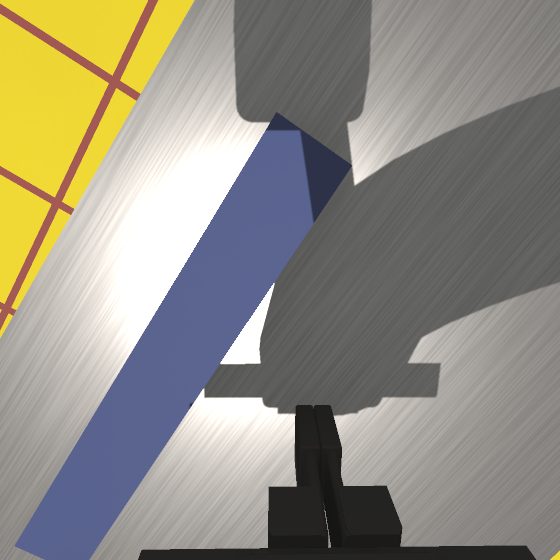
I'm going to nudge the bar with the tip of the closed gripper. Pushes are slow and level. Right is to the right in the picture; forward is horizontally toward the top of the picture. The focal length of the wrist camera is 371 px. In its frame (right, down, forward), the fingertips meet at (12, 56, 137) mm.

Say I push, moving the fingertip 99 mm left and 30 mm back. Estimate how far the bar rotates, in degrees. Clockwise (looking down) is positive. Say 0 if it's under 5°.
16

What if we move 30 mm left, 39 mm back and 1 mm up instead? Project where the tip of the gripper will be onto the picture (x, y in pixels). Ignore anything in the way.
(234, 522)
